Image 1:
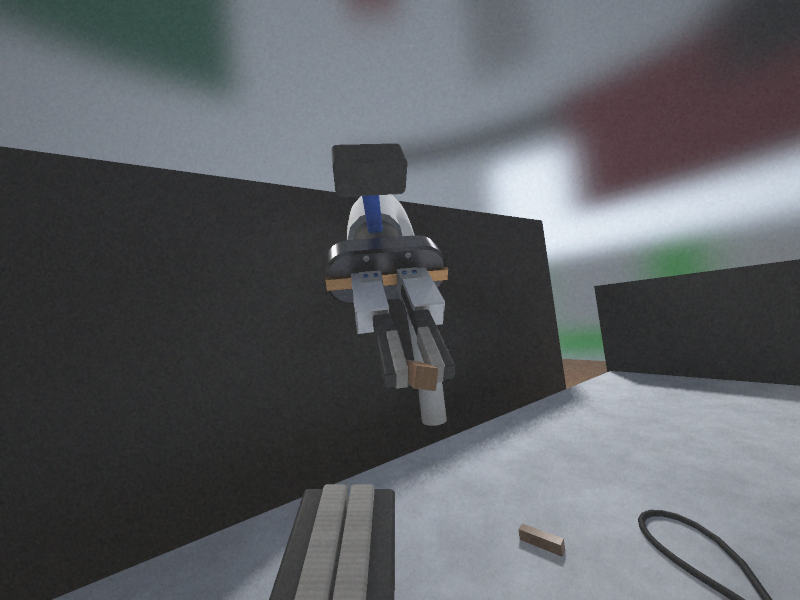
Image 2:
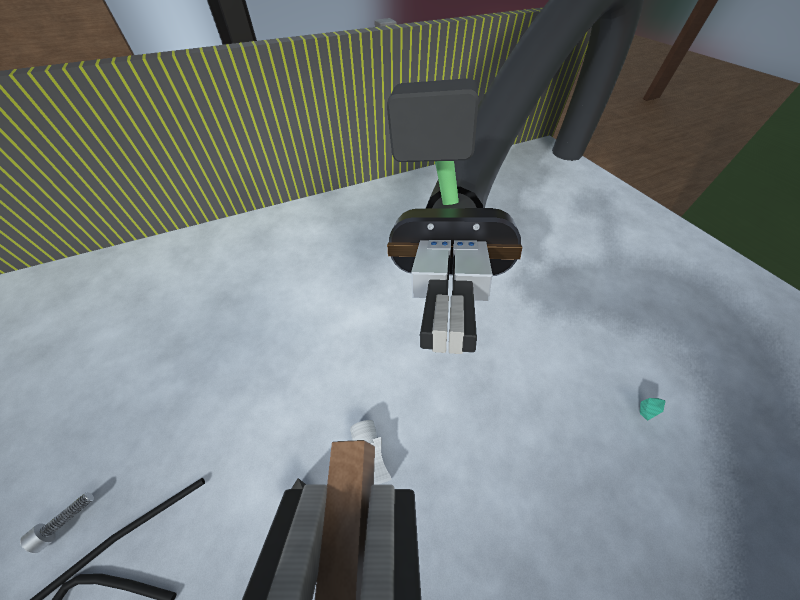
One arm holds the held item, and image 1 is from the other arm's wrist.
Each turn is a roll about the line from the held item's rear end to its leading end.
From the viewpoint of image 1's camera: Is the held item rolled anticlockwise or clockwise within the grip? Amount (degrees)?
Clockwise, 14.4°
